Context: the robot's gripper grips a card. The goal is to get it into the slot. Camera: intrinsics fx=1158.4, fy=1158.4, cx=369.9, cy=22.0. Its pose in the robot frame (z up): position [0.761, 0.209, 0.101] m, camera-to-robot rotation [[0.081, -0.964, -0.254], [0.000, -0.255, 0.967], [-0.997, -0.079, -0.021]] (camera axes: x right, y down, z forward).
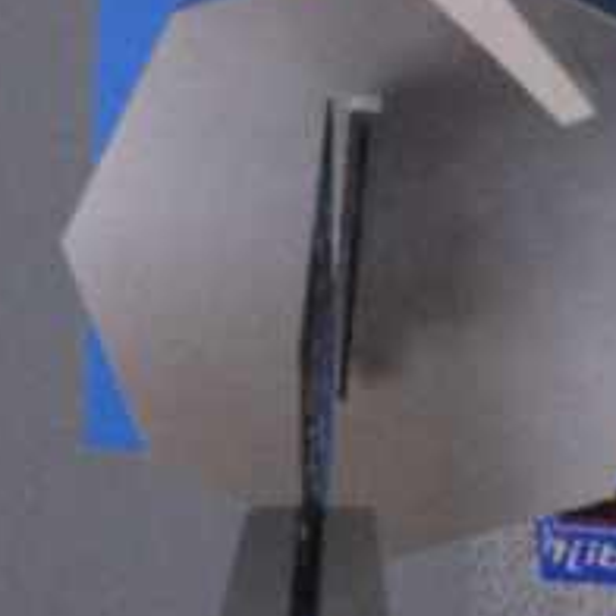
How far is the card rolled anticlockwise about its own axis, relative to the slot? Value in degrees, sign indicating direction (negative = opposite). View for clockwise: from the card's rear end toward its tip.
5
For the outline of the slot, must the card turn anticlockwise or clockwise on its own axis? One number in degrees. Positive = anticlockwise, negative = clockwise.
-5
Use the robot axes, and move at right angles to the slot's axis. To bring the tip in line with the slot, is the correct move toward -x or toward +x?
-x
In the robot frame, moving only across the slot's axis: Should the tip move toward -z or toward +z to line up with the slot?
-z
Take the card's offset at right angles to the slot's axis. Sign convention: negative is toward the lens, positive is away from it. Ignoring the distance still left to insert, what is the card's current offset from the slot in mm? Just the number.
-4.9
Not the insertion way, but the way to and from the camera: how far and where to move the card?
4.9 mm farther from the camera
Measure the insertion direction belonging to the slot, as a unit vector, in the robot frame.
[-0.03, 1.00, 0.00]
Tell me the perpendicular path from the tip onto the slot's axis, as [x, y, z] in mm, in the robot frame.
[-4.8, -0.1, -4.3]
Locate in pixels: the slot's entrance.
(353, 266)
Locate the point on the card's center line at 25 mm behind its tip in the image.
(326, 309)
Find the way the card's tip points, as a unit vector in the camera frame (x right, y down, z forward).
[0.00, -0.23, 0.97]
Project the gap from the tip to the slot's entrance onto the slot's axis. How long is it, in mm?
1.6 mm
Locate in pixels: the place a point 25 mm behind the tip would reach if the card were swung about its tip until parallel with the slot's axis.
(326, 309)
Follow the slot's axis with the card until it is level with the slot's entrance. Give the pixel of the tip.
(331, 239)
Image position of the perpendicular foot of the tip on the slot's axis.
(353, 270)
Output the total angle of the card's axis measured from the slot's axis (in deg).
0
